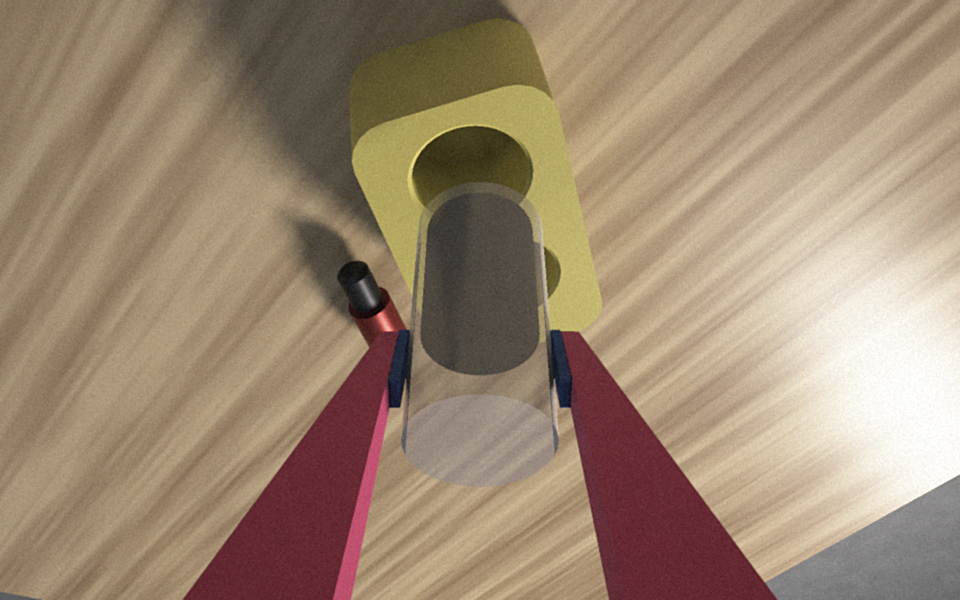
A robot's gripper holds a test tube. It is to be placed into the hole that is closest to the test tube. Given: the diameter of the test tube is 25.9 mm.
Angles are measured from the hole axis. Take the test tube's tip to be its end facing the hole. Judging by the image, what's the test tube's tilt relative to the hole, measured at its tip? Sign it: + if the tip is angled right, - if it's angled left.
7.2°

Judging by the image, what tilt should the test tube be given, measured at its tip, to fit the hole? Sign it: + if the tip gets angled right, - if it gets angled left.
-7.2°

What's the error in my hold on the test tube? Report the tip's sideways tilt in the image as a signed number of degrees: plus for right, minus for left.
7.2°
